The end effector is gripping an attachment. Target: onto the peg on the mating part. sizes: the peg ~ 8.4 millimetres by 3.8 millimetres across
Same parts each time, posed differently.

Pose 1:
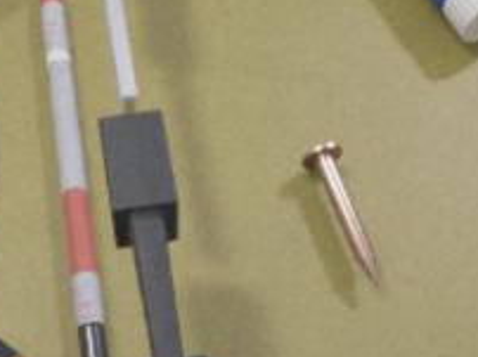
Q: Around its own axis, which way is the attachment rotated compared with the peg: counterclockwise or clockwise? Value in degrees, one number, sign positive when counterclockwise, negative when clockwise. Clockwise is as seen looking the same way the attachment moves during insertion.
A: 5
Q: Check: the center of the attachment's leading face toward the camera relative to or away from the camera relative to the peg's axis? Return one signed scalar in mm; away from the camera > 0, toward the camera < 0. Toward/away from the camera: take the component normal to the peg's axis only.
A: -1.9

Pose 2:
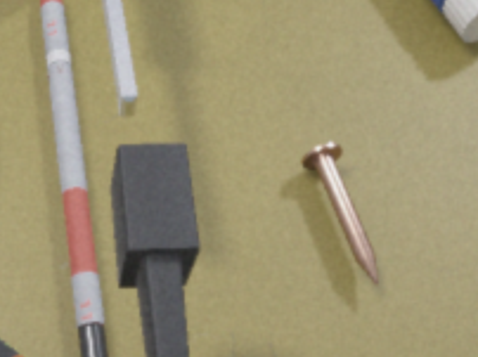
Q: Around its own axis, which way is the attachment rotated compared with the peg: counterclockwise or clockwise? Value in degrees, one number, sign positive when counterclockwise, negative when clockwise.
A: -3
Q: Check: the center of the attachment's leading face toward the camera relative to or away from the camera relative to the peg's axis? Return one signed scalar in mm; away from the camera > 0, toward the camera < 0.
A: -12.6
